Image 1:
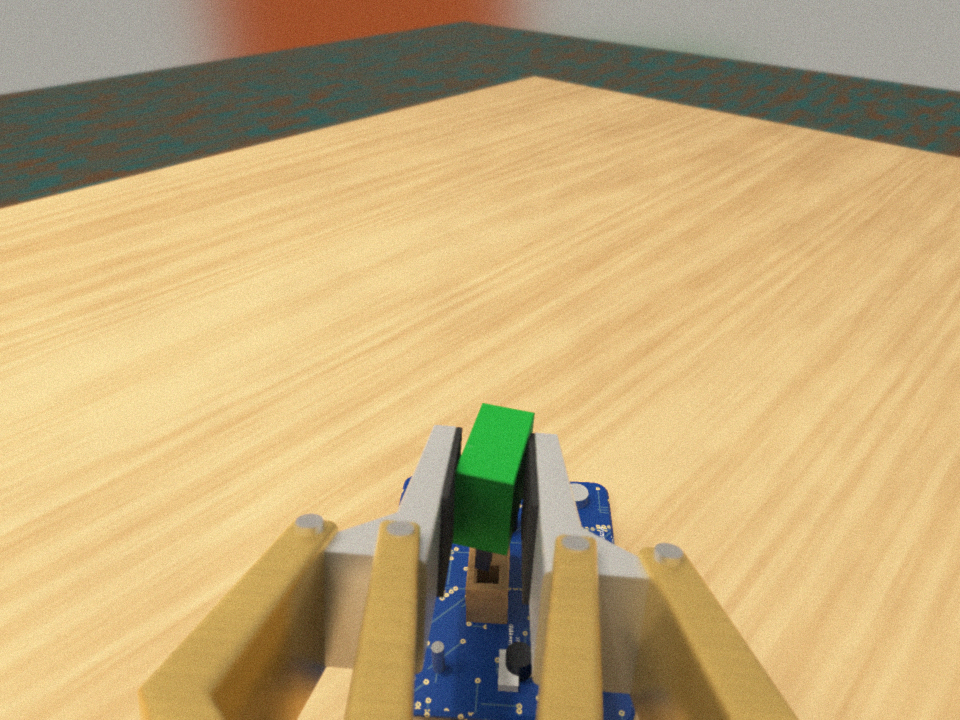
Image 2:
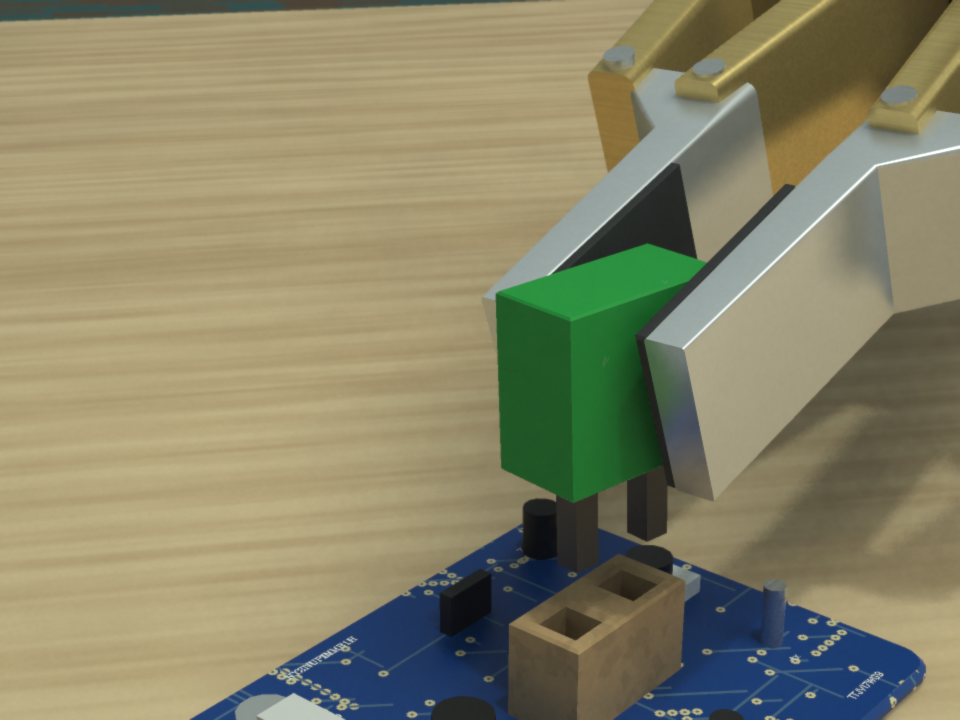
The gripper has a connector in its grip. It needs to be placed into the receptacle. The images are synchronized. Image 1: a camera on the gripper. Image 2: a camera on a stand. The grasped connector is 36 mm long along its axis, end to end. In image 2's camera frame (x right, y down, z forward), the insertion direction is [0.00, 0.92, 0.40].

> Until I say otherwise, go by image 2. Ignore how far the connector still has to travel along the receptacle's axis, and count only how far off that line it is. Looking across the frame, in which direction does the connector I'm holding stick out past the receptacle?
To the right.
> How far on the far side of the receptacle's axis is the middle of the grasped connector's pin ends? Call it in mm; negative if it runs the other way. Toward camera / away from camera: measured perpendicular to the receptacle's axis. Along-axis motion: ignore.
+2
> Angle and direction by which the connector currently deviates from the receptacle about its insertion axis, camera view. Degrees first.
10.2° clockwise
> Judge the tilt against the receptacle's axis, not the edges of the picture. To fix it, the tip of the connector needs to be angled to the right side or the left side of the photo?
It needs to be angled to the left side.
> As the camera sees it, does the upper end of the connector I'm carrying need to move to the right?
Yes
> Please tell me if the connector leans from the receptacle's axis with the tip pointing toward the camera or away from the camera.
Toward
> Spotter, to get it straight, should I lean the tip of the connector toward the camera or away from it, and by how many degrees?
Away from the camera, 1.5°
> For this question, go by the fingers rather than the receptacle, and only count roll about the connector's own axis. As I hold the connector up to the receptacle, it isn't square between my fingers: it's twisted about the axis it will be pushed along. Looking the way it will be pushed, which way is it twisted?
Clockwise
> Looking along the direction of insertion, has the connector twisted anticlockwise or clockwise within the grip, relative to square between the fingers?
clockwise
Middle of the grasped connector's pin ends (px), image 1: (488, 545)
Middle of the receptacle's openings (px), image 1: (489, 553)
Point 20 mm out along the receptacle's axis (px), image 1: (489, 500)
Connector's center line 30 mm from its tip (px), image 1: (495, 459)
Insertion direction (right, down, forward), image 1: [0.00, 0.82, 0.57]
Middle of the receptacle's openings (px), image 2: (599, 599)
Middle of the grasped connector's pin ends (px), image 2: (613, 547)
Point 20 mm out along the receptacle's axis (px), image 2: (603, 457)
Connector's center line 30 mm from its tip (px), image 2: (611, 325)
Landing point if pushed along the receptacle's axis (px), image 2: (611, 591)
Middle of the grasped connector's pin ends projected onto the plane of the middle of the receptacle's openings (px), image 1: (488, 561)
